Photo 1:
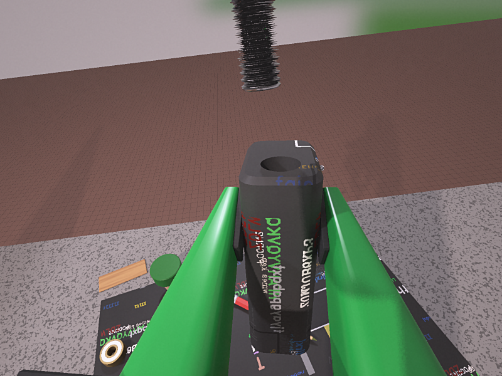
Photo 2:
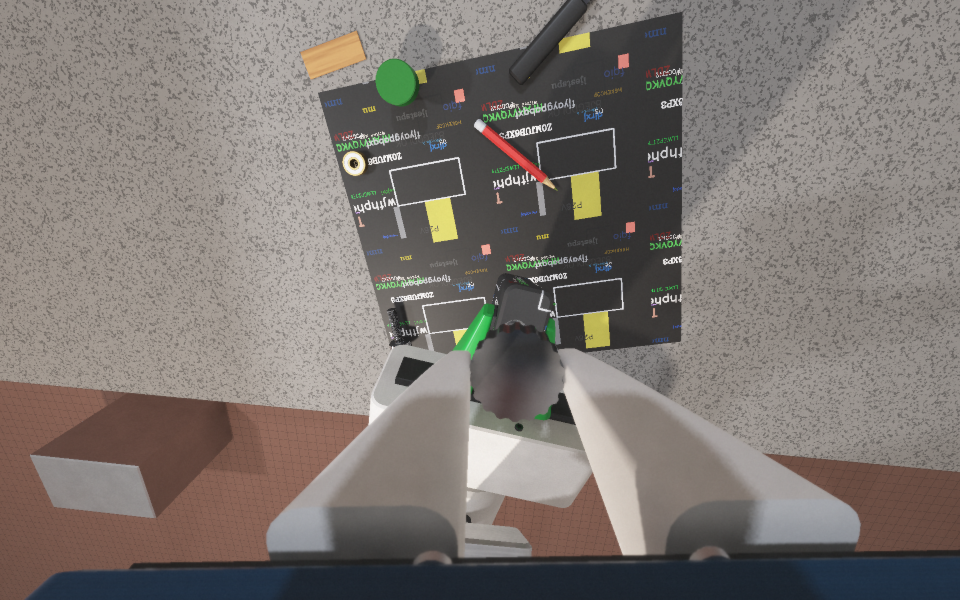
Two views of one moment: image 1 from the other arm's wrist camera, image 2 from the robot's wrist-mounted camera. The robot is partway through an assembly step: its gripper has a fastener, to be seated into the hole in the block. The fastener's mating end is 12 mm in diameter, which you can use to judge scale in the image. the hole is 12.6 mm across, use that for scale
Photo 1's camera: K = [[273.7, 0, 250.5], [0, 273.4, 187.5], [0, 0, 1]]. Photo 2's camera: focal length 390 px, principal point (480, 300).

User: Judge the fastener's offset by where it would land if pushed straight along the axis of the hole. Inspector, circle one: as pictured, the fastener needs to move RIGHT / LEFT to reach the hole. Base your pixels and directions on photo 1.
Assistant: Right

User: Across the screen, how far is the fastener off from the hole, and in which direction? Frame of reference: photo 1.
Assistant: 5.5 mm to the left

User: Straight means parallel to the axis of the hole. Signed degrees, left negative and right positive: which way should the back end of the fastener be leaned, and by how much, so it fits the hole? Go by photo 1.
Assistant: +4°

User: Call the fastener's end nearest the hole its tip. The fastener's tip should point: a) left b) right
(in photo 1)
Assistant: a

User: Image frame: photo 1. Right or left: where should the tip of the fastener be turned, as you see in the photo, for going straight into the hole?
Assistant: left

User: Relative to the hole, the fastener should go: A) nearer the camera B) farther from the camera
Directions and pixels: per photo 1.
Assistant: A
